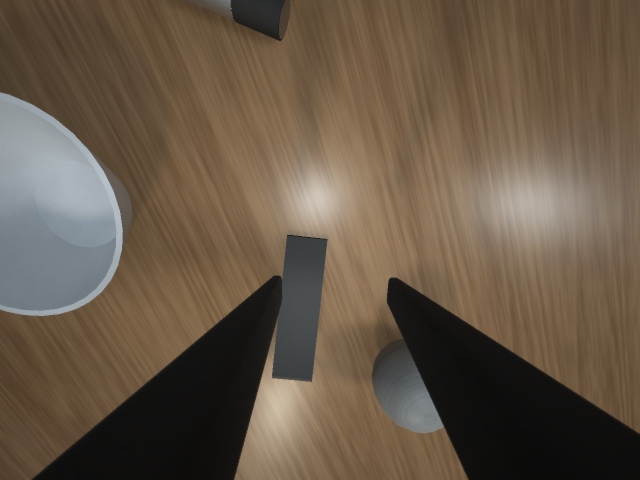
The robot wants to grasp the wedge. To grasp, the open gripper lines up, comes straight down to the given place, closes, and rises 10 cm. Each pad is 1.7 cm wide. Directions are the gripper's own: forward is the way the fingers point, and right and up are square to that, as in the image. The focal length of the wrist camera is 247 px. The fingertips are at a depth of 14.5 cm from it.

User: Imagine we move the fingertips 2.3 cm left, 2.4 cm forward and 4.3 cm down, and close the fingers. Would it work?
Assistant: No.

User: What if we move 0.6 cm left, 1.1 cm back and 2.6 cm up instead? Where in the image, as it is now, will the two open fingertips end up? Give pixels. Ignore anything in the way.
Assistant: (266, 251) and (386, 253)

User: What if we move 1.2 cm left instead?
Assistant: (261, 287) and (367, 289)

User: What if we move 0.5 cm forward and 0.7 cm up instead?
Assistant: (283, 274) and (386, 276)

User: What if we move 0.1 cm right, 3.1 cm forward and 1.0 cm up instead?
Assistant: (289, 255) and (377, 257)

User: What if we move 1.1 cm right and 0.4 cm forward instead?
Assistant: (301, 286) and (403, 287)
